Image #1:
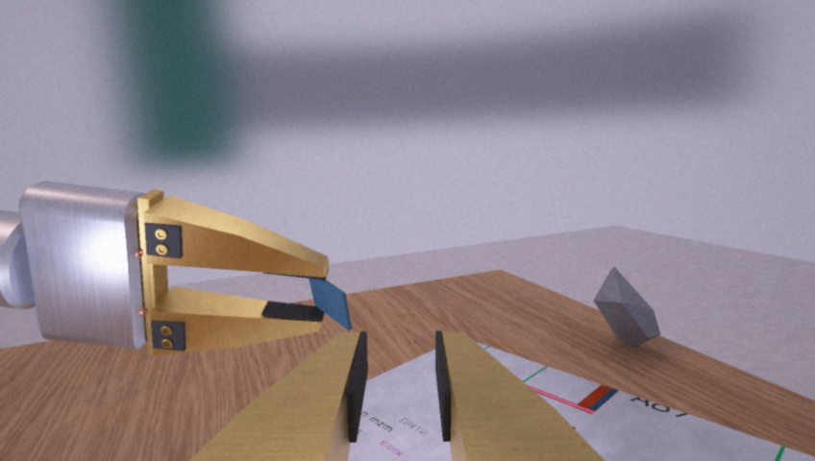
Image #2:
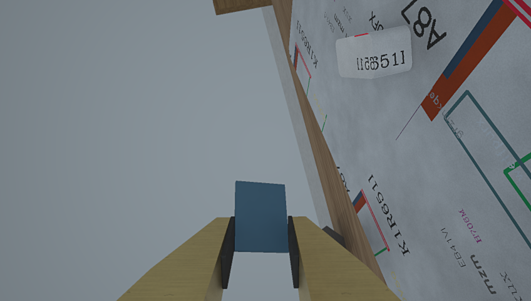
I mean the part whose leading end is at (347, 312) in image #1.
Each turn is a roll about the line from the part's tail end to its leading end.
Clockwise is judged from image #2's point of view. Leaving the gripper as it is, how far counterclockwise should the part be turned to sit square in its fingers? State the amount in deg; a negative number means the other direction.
15
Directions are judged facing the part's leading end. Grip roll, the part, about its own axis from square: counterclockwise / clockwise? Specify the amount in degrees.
Counterclockwise, 15 deg
